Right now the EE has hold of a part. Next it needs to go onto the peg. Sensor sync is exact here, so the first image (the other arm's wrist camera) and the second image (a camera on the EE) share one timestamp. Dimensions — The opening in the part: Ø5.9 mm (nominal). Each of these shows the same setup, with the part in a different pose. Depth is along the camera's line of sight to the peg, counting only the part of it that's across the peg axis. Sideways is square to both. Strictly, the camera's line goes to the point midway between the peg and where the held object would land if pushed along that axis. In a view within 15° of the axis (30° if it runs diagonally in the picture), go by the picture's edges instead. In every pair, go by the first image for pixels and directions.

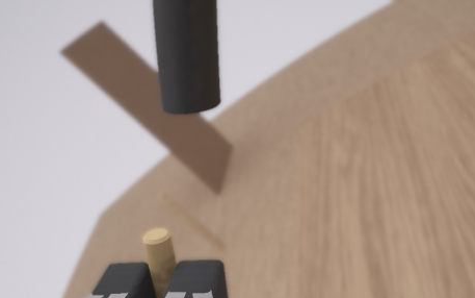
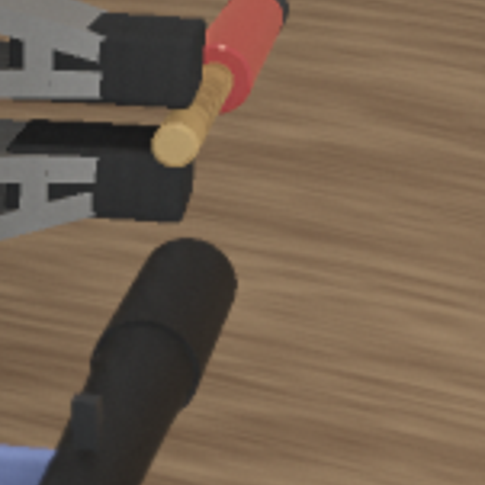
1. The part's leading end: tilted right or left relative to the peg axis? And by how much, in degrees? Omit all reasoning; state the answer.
Left, 1°

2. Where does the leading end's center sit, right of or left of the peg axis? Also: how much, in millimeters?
Right, 10 mm

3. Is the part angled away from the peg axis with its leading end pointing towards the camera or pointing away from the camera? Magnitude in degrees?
Away, 3°

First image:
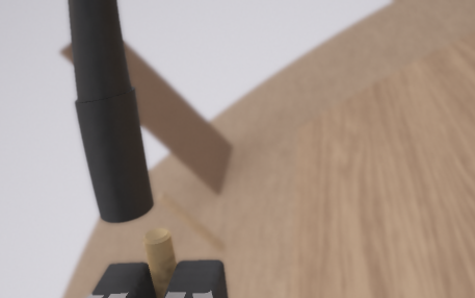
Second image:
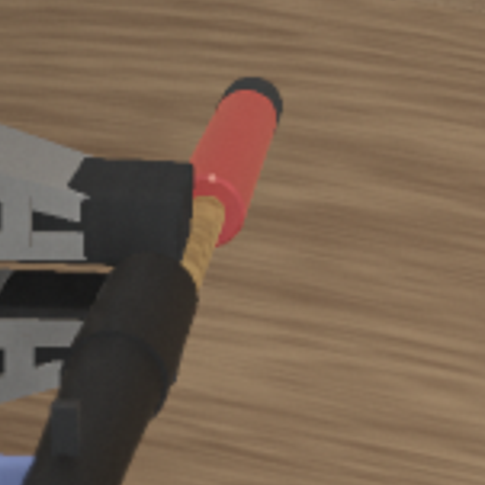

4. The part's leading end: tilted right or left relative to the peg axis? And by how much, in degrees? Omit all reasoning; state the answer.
0°

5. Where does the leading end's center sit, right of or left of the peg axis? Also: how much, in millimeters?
Left, 4 mm

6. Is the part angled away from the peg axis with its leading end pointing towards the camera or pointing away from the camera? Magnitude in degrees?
0°

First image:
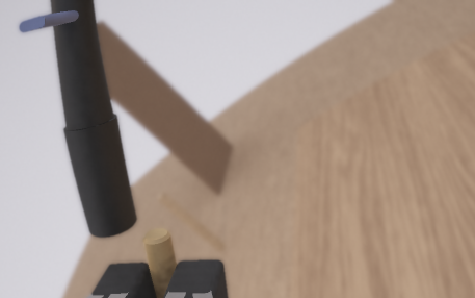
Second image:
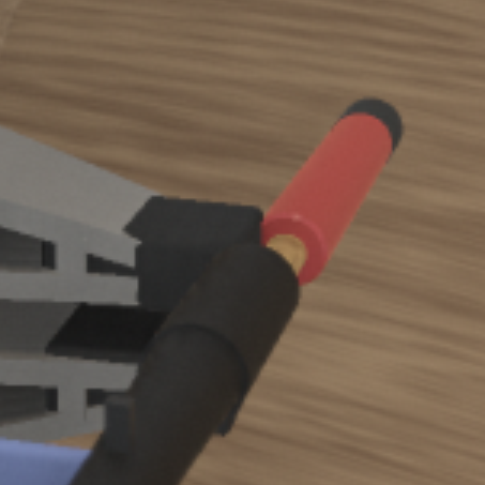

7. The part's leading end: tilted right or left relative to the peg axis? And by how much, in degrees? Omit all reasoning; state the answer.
0°

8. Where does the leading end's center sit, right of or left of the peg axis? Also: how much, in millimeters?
Left, 8 mm

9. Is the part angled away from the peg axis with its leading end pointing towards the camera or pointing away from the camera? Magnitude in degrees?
0°

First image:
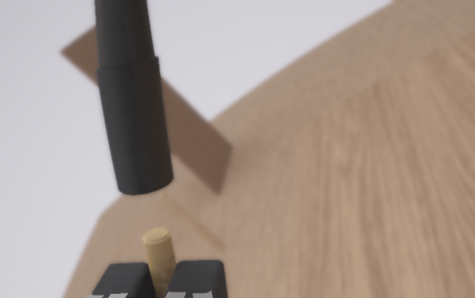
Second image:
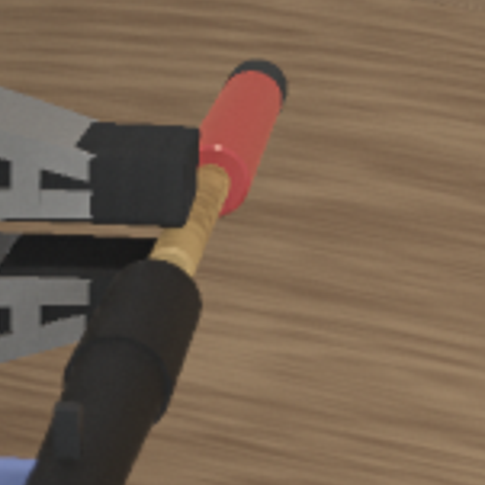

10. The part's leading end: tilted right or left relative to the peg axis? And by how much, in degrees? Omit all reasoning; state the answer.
0°

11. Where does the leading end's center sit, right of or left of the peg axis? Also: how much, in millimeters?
0 mm

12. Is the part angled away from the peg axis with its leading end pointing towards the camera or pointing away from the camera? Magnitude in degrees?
0°
